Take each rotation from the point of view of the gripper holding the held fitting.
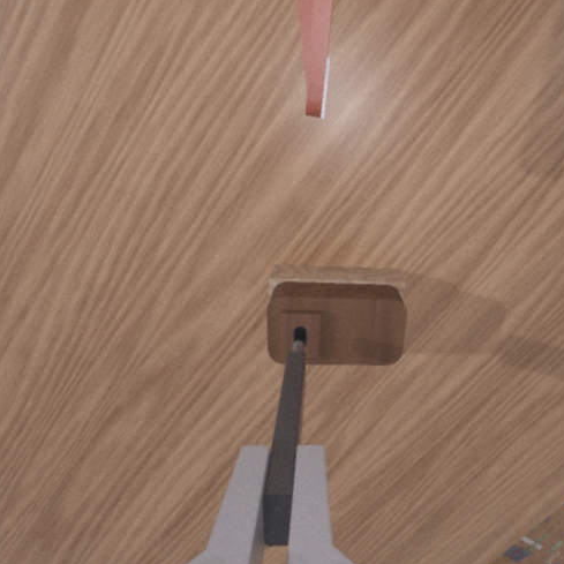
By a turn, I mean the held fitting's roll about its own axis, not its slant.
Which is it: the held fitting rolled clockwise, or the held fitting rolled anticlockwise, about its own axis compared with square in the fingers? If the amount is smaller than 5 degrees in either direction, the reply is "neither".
neither
